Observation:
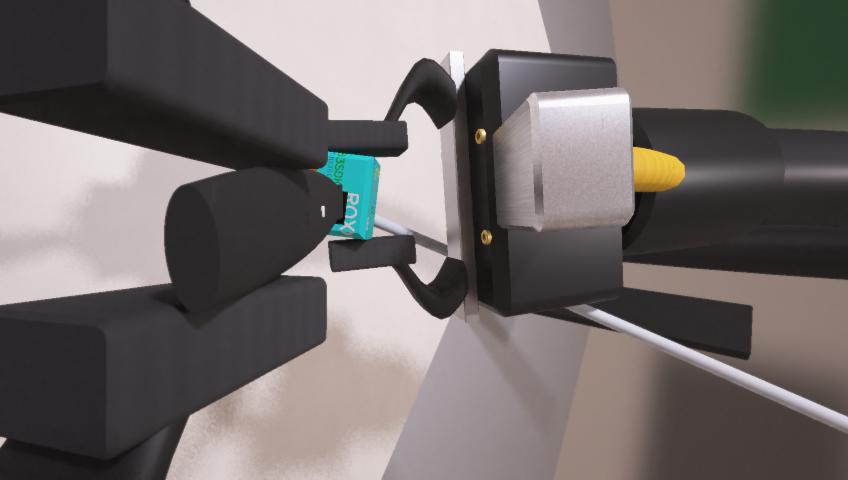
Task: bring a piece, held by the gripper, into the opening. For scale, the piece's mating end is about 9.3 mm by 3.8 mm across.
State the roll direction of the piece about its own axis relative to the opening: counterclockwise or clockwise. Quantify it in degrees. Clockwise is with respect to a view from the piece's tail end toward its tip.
6.3° counterclockwise
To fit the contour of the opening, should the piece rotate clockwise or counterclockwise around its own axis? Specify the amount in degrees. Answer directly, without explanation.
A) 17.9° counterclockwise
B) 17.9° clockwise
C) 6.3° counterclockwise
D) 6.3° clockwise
D
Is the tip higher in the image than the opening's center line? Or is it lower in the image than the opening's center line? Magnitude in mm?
1.8 mm higher
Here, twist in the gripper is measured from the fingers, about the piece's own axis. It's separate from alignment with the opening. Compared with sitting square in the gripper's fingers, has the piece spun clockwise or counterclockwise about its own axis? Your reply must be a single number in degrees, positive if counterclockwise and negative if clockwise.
0.5
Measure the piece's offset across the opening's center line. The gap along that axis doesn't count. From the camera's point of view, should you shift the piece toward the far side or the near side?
The far side
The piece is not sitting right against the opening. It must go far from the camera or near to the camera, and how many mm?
Far from the camera, by 1.3 mm.
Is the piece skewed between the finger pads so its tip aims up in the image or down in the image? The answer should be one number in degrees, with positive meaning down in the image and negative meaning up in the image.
-8.8
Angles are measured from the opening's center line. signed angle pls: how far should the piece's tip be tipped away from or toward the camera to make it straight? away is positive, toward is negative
-9.2°
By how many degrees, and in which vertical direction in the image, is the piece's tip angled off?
6.2° up
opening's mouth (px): [338, 207]
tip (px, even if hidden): [336, 200]
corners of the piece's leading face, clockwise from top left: [329, 185], [342, 185], [343, 215], [330, 215]
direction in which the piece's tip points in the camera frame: [-0.09, -0.16, 0.98]
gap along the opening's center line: 8.9 mm
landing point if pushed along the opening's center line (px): [344, 203]
